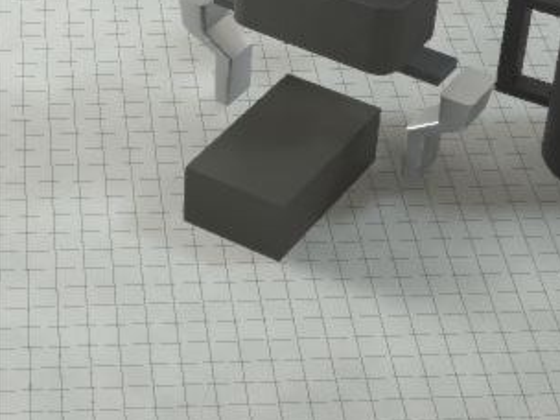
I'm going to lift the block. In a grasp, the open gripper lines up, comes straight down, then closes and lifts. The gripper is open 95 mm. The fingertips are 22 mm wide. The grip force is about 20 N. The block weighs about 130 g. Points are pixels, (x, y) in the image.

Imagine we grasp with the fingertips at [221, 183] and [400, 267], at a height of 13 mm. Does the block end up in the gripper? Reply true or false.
false
